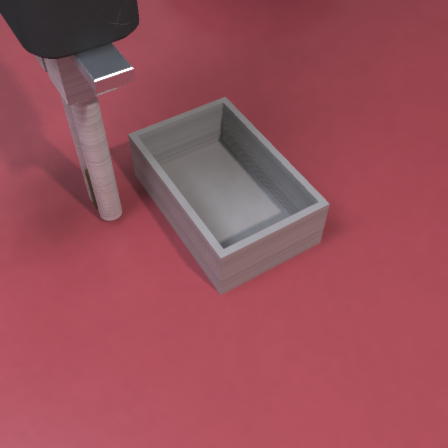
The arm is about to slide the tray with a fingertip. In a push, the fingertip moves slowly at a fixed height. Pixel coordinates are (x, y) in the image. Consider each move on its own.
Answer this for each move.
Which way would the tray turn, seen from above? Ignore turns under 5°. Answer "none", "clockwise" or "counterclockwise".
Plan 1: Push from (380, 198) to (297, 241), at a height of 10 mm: clockwise
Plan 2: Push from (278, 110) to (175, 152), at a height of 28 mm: counterclockwise
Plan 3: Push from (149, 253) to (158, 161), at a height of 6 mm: clockwise
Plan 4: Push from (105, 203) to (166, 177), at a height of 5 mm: clockwise
